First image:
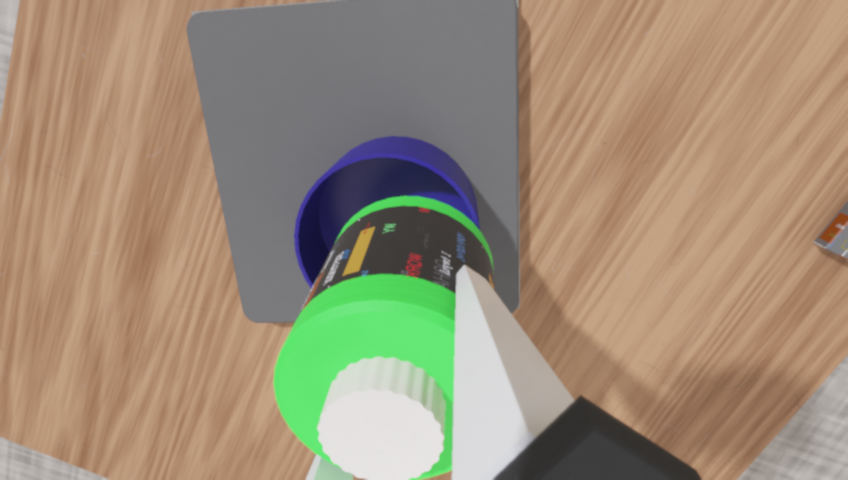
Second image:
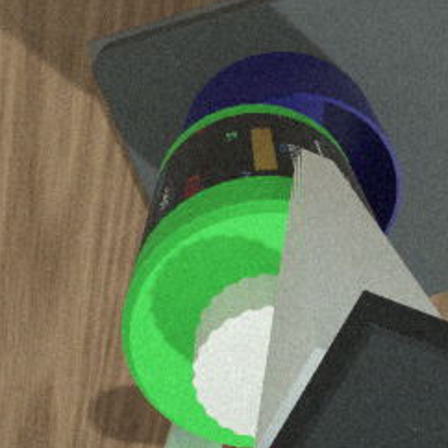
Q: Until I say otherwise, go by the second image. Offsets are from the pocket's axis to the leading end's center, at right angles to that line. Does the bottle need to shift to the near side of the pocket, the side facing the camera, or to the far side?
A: far
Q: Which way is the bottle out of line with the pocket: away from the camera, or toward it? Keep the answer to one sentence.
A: It is out of line toward the camera.
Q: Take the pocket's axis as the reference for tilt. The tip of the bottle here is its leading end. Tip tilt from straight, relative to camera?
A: 6° away from the camera.
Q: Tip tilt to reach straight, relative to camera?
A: 6° toward the camera.
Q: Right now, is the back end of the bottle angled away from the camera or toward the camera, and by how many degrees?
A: Toward the camera, 6 degrees
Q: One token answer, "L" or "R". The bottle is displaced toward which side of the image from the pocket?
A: L
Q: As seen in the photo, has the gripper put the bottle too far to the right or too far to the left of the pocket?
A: It has put it too far to the left.
